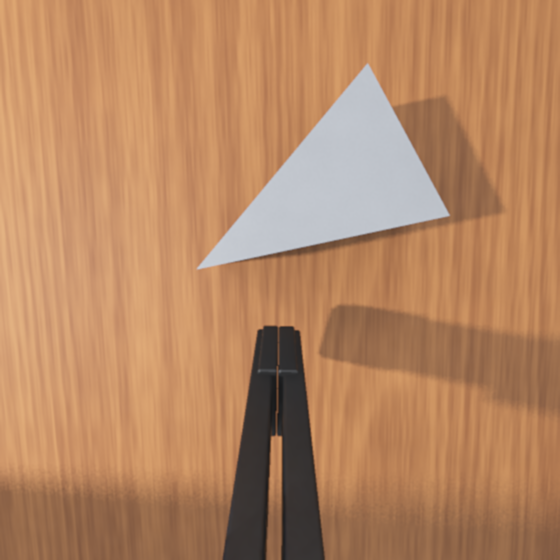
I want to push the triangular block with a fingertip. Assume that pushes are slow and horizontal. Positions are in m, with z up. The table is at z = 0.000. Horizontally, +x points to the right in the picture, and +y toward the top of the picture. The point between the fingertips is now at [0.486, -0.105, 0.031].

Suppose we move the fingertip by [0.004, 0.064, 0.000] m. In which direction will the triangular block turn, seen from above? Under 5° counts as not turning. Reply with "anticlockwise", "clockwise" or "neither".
clockwise
